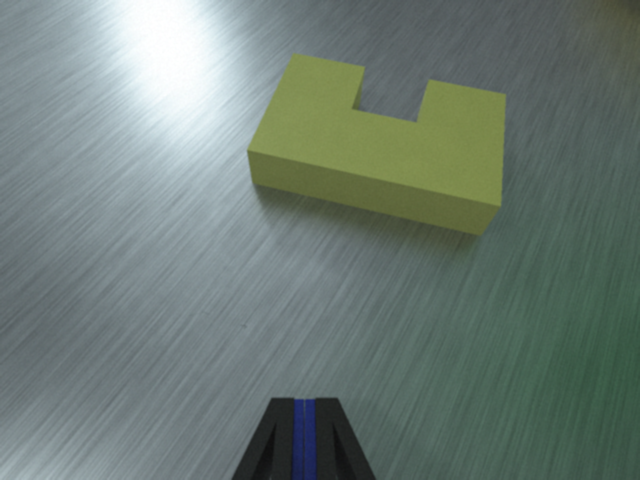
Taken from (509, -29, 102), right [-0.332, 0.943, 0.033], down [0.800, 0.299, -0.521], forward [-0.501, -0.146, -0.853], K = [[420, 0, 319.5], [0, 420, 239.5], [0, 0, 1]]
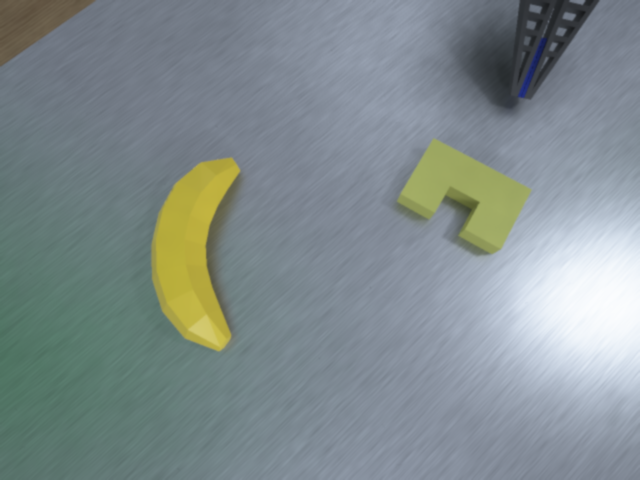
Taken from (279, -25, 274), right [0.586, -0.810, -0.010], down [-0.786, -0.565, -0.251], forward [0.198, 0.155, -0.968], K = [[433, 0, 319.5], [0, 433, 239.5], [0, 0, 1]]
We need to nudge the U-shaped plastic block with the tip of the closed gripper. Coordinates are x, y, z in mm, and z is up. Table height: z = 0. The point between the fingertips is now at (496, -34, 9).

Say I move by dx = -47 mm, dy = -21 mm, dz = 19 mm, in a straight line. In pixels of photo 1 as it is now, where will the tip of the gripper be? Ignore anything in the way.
(291, 162)

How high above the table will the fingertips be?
28 mm

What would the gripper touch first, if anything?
Nothing

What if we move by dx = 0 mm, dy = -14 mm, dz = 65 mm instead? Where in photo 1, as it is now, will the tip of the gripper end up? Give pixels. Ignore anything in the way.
(143, 215)
